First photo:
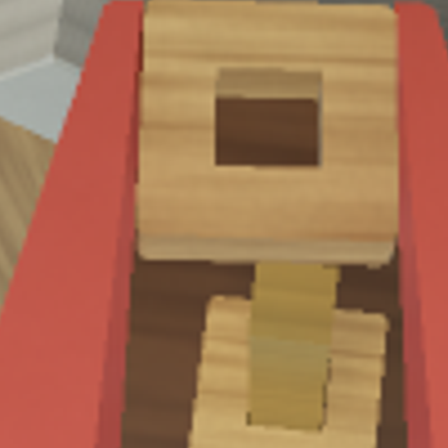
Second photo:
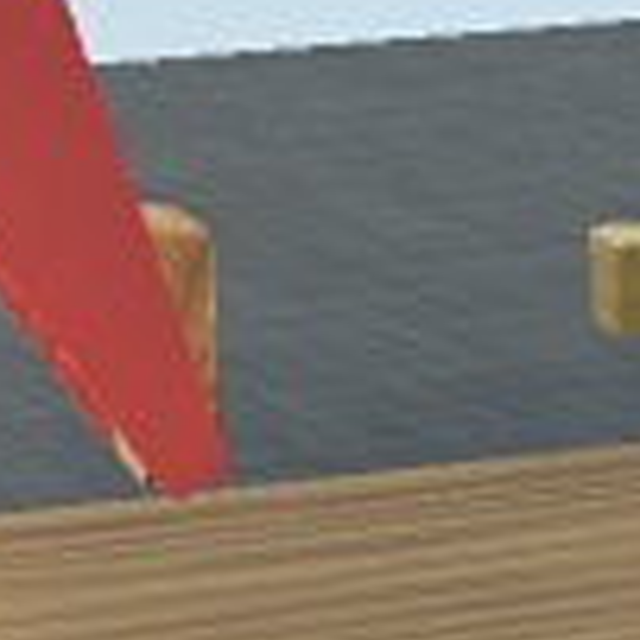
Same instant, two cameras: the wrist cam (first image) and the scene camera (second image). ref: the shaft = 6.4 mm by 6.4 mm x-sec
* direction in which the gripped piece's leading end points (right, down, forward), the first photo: [-0.06, 0.39, 0.92]
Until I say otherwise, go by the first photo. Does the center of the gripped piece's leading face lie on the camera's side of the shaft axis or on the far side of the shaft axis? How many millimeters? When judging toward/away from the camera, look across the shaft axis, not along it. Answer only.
1.4 mm to the far side
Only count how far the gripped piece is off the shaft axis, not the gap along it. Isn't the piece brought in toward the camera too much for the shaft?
No
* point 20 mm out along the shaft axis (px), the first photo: (298, 210)
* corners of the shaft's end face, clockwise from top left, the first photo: (257, 258), (338, 267), (330, 345), (247, 336)
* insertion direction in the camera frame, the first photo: [-0.01, 0.40, 0.92]
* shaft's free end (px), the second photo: (604, 282)
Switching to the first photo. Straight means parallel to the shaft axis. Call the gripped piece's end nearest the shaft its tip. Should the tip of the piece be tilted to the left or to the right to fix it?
The tip should be tilted to the right.
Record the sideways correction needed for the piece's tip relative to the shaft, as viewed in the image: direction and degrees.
Right, 3°
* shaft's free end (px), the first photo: (293, 301)
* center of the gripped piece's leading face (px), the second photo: (199, 339)
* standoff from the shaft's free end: 27.9 mm
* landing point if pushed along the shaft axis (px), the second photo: (615, 307)
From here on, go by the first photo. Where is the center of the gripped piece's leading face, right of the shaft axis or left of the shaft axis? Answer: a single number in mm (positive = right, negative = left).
-2.3
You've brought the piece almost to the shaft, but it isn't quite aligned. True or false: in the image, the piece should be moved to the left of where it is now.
False
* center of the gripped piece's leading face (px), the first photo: (265, 146)
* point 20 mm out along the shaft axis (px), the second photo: (312, 304)
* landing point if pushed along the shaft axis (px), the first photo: (264, 283)
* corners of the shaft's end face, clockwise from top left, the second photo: (590, 227), (617, 245), (618, 338), (591, 317)
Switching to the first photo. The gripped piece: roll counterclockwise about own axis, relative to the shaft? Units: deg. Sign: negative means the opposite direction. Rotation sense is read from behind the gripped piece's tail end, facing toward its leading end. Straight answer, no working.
6
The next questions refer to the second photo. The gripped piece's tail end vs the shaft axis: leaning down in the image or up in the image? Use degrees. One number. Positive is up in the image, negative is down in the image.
0
